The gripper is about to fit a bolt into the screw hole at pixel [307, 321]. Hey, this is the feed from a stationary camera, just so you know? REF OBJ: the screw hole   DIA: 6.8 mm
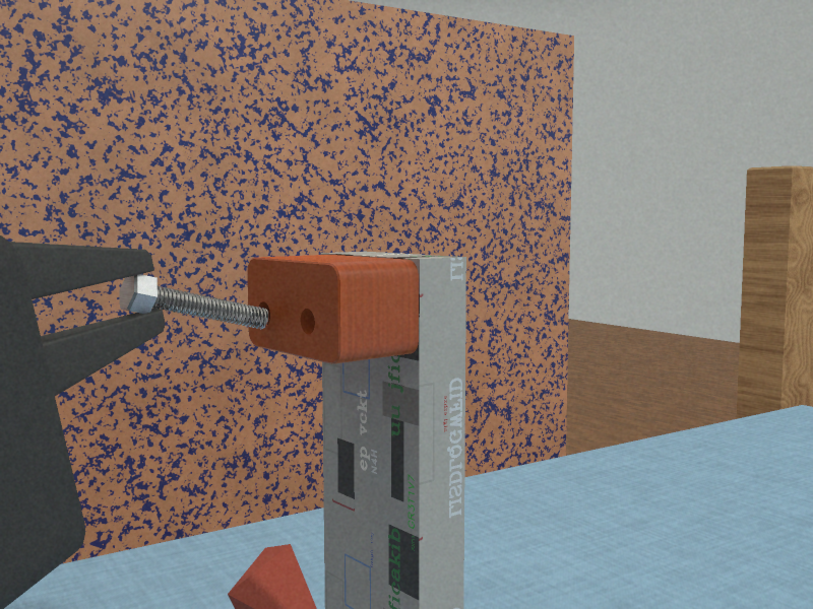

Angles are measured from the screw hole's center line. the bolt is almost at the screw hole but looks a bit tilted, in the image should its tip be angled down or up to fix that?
its tip should be angled up.
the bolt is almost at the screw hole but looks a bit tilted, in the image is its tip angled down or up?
its tip is angled down.
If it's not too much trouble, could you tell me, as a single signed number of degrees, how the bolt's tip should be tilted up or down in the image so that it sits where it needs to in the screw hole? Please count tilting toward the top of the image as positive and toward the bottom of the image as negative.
+14°
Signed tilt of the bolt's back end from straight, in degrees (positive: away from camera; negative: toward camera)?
-2°
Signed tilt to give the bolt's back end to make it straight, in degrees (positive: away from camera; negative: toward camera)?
+2°
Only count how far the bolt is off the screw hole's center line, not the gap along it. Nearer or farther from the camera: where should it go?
nearer
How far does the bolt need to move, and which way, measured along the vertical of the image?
1.7 mm toward the bottom
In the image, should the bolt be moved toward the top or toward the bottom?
Bottom
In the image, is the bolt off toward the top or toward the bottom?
Top
